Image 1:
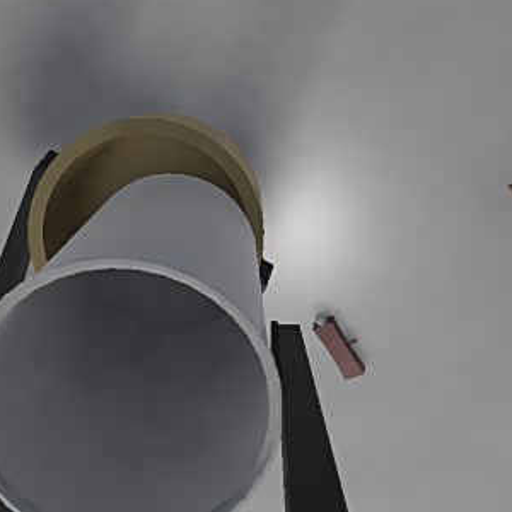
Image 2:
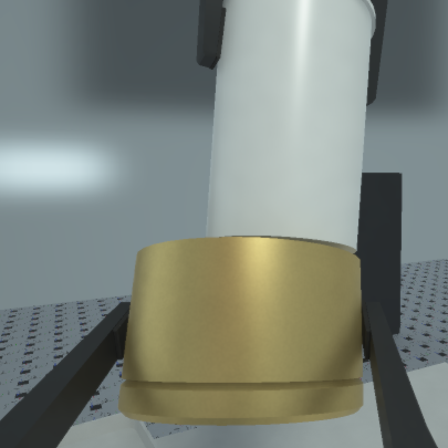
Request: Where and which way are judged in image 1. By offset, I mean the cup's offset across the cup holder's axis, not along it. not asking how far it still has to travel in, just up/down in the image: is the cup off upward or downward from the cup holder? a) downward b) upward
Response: a
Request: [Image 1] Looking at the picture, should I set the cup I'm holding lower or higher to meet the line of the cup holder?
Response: higher
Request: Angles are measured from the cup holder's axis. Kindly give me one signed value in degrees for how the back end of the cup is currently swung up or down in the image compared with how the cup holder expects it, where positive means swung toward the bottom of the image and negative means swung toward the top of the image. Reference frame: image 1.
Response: +6°
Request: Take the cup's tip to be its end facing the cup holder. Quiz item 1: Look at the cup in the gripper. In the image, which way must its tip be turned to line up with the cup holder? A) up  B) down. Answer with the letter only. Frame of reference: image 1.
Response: B
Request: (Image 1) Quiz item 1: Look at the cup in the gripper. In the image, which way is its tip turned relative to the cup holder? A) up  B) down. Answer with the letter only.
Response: A
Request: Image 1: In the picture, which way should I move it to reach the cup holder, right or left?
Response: left
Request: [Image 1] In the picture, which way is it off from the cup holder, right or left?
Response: right
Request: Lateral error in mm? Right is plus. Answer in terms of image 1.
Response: 9.1 mm
